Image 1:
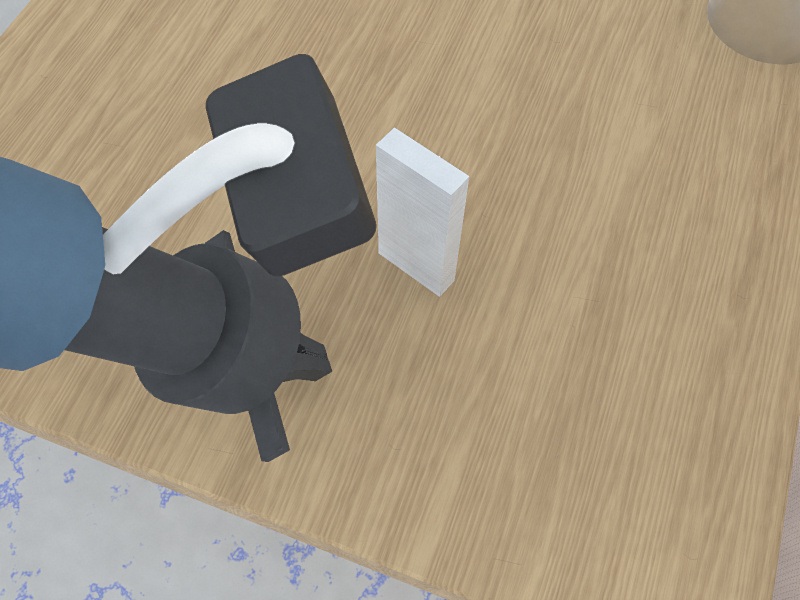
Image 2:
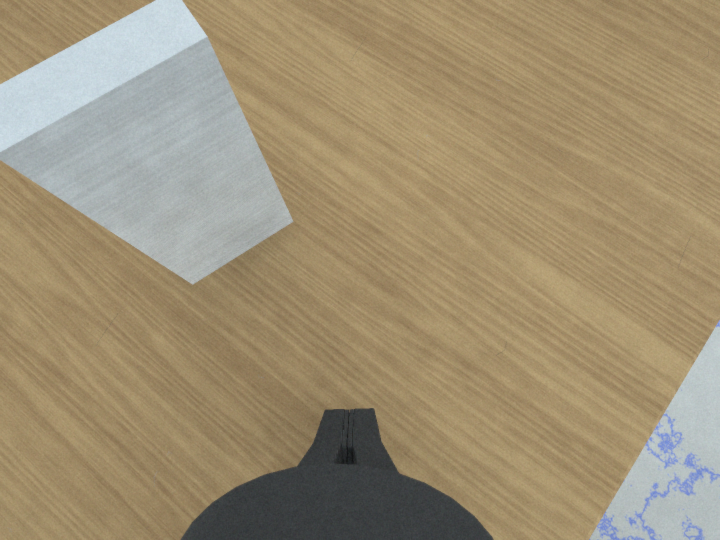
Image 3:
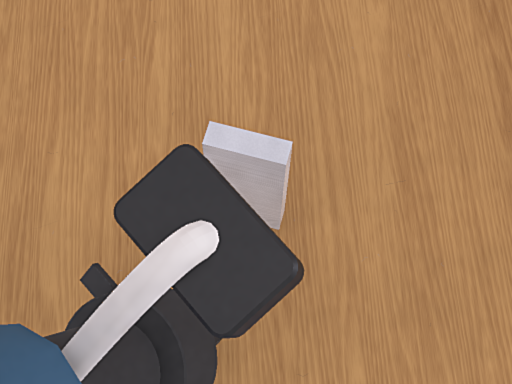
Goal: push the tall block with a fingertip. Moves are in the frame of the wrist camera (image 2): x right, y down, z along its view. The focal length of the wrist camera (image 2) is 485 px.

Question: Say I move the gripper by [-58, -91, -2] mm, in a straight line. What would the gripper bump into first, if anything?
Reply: The tall block

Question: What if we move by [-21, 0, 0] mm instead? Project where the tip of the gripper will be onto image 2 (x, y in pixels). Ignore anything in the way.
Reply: [288, 424]

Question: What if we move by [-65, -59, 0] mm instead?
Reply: [159, 250]

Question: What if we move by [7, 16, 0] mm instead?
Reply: [369, 470]
